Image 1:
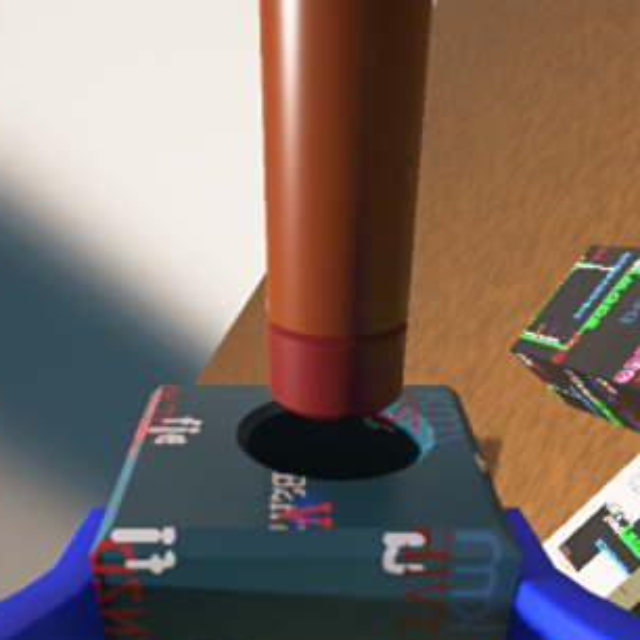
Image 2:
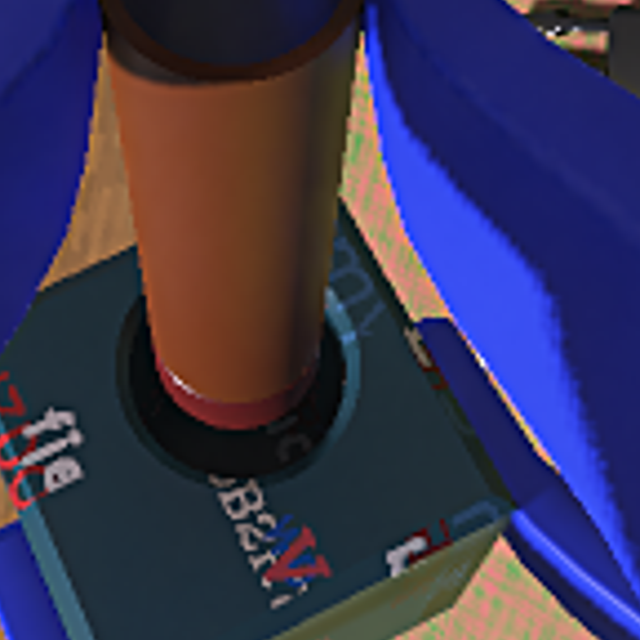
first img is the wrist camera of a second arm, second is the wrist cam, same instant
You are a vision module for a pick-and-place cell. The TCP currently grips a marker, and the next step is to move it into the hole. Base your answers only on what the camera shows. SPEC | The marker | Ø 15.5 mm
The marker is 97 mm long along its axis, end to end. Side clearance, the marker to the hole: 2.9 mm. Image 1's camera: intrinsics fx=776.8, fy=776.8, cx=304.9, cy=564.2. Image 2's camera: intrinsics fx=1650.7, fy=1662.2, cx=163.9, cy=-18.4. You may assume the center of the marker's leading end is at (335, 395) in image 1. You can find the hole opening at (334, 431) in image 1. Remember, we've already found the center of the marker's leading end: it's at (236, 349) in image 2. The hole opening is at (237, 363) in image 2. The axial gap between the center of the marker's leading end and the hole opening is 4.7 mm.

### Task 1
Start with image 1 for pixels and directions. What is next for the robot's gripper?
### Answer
It's lined up and straight, so slide it straight in.
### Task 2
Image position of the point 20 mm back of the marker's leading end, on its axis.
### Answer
(340, 211)
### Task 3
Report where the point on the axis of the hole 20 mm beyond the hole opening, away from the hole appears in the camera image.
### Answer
(338, 259)
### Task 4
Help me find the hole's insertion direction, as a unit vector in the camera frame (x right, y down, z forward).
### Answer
[0.00, 0.81, 0.59]
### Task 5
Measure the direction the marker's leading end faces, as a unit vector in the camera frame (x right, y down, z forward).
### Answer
[0.00, 0.81, 0.59]
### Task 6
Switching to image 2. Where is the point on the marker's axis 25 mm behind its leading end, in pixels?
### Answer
(235, 256)
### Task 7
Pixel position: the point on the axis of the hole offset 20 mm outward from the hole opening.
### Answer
(236, 295)
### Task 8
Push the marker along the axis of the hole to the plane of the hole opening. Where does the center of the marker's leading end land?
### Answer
(237, 363)
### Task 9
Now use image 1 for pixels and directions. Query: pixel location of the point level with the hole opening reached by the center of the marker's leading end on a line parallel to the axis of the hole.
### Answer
(334, 431)
